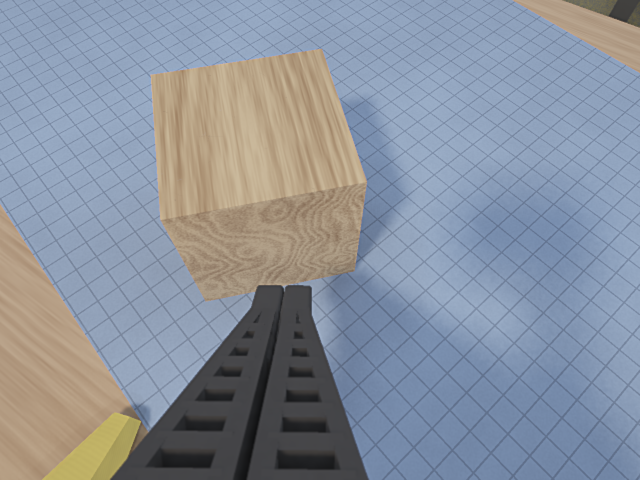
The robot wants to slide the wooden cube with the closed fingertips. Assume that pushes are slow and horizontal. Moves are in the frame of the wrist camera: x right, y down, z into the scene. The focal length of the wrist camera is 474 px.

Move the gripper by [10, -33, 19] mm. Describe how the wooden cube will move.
It slides, and turns counterclockwise by about 15° (seen from above).
